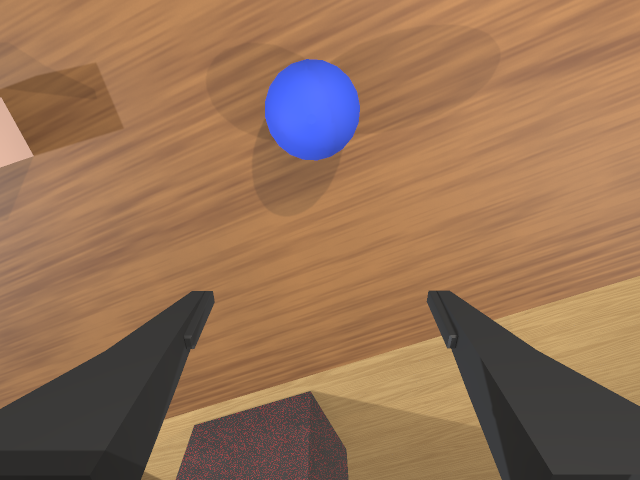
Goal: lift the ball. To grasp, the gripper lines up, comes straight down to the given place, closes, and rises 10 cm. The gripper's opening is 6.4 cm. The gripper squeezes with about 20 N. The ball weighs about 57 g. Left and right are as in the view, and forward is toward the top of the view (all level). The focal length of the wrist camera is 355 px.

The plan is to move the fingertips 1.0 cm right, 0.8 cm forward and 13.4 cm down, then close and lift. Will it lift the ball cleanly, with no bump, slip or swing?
No

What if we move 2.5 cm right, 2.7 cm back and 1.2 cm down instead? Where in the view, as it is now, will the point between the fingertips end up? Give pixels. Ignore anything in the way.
(388, 336)

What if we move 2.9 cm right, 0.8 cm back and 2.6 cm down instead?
(397, 271)

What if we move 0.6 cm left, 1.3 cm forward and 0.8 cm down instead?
(299, 246)

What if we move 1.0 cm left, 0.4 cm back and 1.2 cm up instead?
(285, 333)
